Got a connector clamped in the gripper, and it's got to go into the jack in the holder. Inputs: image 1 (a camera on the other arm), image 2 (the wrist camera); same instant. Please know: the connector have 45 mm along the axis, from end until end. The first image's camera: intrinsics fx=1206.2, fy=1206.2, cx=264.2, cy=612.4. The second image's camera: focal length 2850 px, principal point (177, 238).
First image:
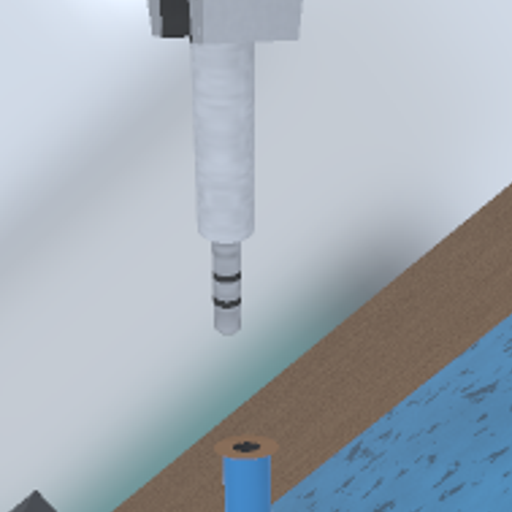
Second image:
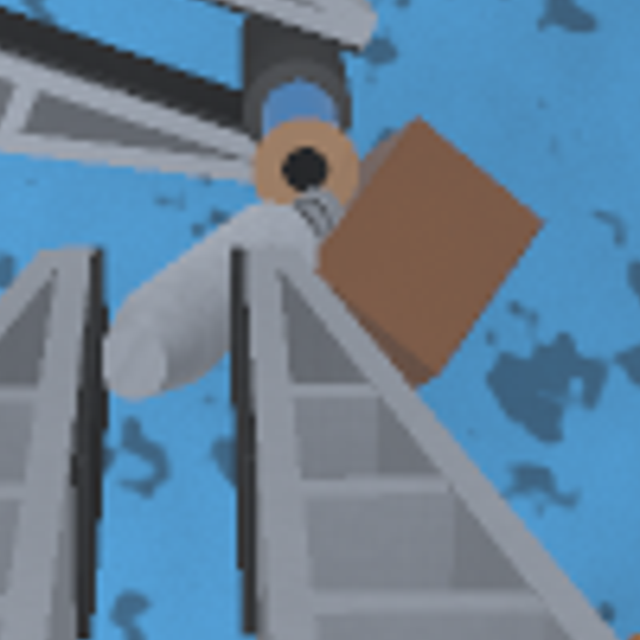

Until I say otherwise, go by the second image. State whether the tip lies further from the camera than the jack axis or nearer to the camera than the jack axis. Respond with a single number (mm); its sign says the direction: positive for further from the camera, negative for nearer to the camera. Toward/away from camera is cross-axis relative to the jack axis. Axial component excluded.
-2

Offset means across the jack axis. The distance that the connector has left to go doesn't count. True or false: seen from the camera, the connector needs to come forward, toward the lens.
False

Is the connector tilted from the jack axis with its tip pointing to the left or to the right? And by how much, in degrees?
right, 16.0 degrees

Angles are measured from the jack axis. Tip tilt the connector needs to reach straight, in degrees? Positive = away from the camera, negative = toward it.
-8.2°

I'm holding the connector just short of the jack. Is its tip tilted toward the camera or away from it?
Away from the camera.

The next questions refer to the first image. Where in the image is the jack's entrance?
(246, 447)

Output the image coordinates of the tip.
(228, 329)

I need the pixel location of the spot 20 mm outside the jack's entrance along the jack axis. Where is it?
(242, 297)

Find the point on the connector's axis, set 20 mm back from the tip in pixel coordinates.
(225, 180)

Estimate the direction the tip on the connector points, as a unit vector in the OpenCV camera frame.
[-0.01, 0.68, 0.73]

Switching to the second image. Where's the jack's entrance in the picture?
(305, 169)

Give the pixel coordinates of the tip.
(320, 209)

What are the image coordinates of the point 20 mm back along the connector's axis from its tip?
(247, 269)

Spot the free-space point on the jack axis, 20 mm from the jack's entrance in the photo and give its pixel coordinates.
(316, 251)

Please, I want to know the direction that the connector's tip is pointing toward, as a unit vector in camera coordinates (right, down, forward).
[0.30, -0.21, 0.93]

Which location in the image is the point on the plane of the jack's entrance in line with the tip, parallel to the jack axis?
(311, 146)

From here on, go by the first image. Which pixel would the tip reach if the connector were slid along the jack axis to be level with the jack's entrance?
(231, 448)

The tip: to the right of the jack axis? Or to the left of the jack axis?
left
